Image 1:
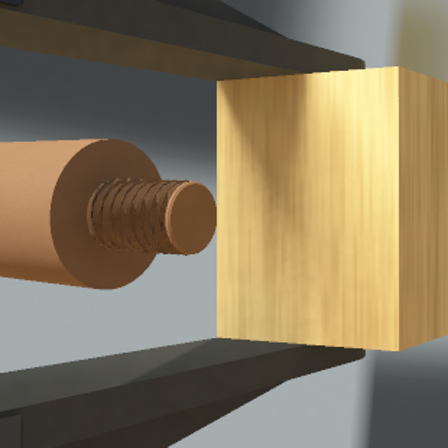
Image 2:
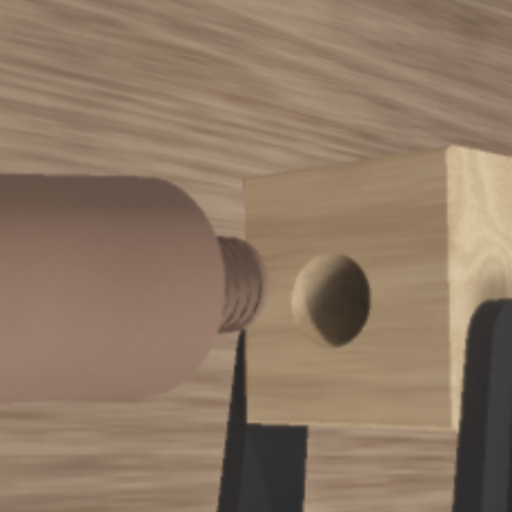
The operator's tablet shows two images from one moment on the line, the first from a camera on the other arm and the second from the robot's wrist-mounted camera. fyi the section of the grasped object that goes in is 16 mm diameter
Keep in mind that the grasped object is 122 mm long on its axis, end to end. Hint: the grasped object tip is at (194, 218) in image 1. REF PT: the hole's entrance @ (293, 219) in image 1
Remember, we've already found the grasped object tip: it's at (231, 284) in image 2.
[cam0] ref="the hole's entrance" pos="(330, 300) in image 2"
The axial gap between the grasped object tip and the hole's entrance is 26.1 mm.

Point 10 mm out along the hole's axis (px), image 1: (251, 219)
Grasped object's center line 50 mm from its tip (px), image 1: (17, 209)
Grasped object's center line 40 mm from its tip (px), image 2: (50, 287)
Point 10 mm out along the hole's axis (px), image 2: (294, 298)
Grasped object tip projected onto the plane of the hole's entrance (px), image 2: (330, 291)
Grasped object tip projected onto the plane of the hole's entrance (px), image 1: (298, 218)
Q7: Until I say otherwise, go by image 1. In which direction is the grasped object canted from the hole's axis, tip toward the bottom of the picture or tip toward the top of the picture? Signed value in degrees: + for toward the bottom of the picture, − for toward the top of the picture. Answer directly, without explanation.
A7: 2
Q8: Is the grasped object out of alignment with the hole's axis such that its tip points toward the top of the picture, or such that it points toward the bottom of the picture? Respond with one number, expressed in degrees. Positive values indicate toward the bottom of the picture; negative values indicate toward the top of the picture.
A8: 2
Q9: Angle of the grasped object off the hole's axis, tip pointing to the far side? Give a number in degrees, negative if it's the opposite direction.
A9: 3
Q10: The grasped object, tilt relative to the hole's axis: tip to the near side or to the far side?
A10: Far side
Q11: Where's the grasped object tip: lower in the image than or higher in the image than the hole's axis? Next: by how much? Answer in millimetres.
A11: Higher, 0.1 mm
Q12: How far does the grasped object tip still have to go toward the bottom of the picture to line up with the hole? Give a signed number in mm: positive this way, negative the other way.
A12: 0.1
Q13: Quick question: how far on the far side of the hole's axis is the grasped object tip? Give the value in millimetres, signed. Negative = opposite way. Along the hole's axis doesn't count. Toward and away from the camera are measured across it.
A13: 1.7
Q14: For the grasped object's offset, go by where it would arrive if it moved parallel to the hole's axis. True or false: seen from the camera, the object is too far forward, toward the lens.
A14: False
